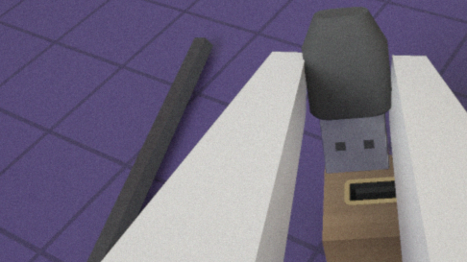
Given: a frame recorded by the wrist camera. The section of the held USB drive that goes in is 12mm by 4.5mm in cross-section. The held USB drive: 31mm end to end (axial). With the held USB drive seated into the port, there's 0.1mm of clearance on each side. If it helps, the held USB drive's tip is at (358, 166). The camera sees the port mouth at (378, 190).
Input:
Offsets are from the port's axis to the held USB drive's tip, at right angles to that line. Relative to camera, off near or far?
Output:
Near

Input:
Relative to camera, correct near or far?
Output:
Far

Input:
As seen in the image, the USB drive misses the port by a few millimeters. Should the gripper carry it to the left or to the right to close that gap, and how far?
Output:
To the right, 3 mm

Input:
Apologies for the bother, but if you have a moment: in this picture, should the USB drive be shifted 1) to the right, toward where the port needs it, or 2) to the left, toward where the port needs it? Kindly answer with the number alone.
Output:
1

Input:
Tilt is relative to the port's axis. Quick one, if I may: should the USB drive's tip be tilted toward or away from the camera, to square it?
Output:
Away

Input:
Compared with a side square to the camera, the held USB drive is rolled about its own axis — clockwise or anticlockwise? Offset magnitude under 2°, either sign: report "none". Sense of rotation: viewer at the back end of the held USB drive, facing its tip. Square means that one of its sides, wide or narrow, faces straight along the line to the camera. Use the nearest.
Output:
clockwise

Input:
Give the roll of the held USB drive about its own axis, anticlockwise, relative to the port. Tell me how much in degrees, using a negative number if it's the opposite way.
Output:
0.0
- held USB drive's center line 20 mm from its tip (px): (347, 69)
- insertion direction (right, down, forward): [0.11, 0.75, 0.65]
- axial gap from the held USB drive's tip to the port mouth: 14 mm
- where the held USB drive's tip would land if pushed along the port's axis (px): (364, 212)
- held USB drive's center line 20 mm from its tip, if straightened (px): (346, 89)
